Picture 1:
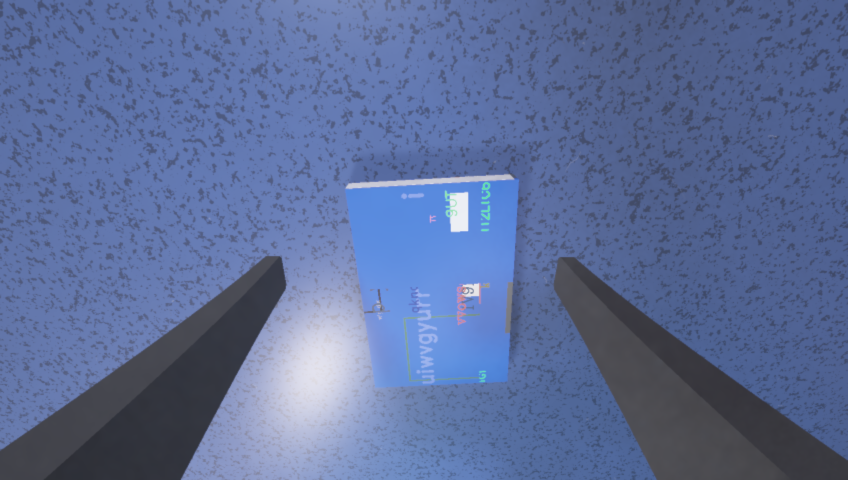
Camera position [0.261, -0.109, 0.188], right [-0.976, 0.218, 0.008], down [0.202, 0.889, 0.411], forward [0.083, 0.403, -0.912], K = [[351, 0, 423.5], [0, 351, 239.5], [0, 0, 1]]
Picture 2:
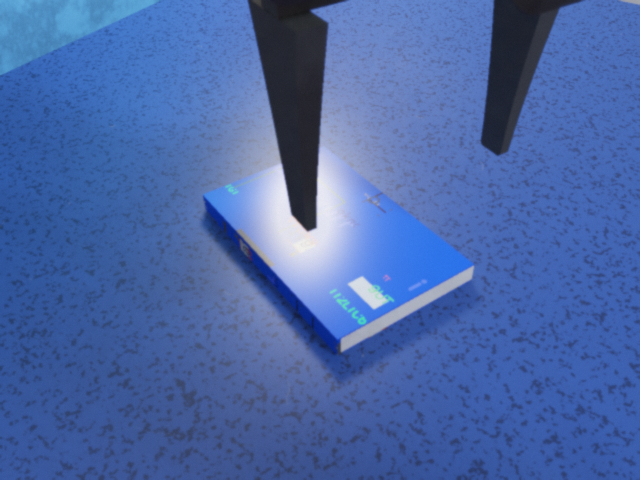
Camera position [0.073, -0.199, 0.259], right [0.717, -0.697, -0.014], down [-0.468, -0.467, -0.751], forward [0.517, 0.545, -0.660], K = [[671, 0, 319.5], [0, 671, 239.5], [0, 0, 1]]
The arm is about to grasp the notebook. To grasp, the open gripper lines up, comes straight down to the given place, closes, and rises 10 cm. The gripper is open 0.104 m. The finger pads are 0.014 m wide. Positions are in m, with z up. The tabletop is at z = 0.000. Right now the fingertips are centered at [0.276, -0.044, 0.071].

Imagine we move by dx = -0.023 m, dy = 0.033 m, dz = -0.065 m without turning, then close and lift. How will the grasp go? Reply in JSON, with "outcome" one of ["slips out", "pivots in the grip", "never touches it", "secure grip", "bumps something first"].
{"outcome": "bumps something first"}

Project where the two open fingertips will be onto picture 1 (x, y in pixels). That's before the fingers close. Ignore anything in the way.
[382, 256] and [560, 256]

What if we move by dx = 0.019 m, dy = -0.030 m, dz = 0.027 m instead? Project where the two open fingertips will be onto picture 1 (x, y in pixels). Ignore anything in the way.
[147, 241] and [516, 242]
